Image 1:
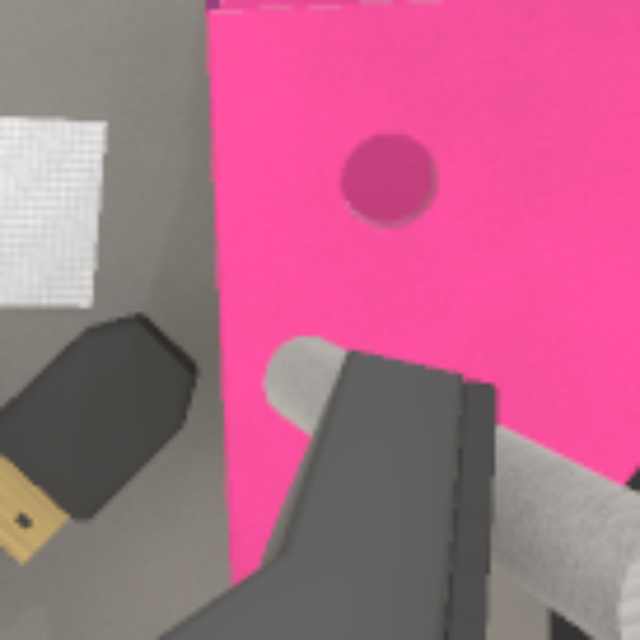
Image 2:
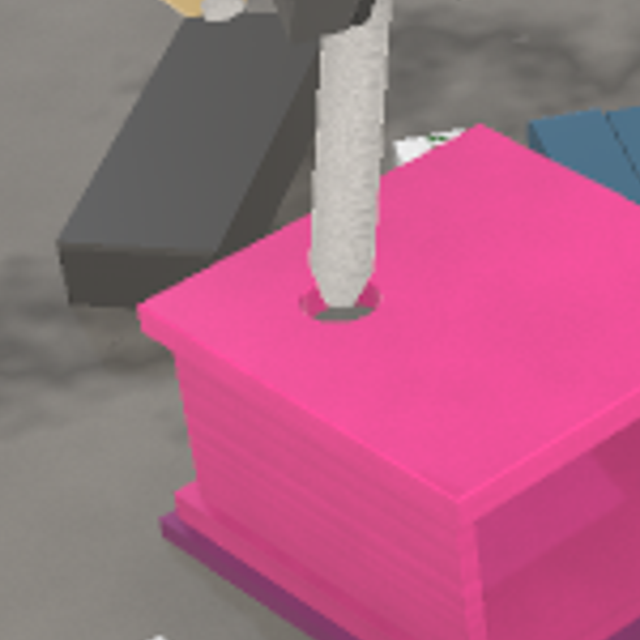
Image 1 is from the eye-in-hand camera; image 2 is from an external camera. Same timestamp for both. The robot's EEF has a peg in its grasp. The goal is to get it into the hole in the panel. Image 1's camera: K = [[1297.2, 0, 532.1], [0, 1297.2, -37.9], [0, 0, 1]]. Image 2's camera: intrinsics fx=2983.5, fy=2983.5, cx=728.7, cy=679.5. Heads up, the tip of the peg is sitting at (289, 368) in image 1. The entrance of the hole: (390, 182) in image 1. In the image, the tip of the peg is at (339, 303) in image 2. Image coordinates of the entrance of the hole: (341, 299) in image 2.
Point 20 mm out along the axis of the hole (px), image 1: (407, 218)
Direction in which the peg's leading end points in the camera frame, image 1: [-0.47, 0.09, 0.88]
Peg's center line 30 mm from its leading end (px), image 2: (353, 67)
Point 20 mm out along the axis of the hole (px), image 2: (322, 168)
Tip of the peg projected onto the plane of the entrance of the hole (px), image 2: (350, 383)
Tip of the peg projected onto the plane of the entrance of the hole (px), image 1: (288, 333)
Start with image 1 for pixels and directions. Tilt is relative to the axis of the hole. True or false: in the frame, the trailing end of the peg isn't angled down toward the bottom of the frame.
True
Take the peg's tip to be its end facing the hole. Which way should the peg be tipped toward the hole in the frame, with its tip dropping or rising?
rising
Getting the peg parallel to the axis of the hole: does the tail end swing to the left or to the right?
Left
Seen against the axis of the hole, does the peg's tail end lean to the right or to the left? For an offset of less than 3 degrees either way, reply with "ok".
Right
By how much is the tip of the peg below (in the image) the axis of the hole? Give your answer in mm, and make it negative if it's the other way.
16.1
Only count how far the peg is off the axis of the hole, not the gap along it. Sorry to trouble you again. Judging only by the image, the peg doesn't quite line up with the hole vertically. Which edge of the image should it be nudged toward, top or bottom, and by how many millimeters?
Top, 16.1 mm
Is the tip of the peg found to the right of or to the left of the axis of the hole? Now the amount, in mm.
Left, 11.0 mm
